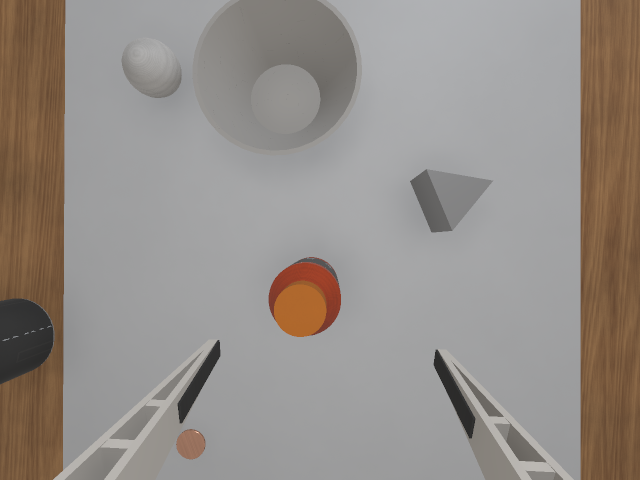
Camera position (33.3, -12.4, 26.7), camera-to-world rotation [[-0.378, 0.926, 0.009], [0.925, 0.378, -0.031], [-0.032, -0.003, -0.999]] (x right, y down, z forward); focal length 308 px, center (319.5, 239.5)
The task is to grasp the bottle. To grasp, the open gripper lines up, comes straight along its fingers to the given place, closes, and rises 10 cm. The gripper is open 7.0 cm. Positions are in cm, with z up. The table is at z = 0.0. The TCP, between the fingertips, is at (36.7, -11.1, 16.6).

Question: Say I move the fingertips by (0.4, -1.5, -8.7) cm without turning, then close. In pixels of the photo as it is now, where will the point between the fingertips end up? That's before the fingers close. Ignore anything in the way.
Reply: (302, 298)

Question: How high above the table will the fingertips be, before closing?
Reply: 7.9 cm

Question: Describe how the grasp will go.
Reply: It's held firmly, and lifts cleanly.

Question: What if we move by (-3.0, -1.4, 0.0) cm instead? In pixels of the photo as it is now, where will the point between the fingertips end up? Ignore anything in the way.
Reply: (321, 249)

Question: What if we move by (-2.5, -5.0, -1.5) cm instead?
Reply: (228, 225)
